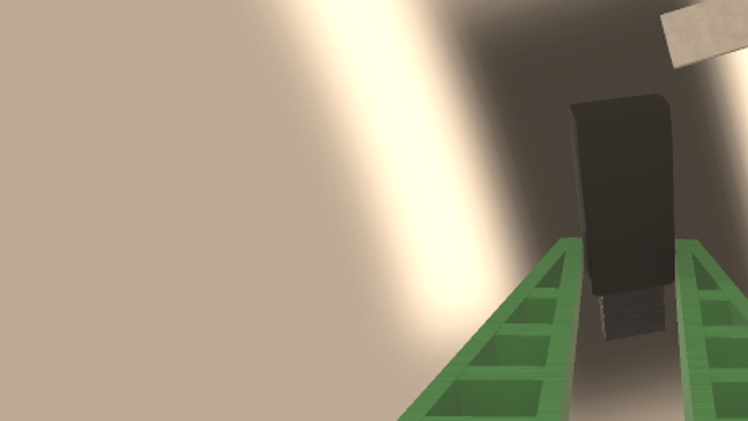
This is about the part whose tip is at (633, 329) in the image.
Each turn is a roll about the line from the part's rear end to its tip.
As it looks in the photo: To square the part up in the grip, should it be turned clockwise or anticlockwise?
Clockwise
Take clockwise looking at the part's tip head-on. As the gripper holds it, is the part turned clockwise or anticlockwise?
Clockwise
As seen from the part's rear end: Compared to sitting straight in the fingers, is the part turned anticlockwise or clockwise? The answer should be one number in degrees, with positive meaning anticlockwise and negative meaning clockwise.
13
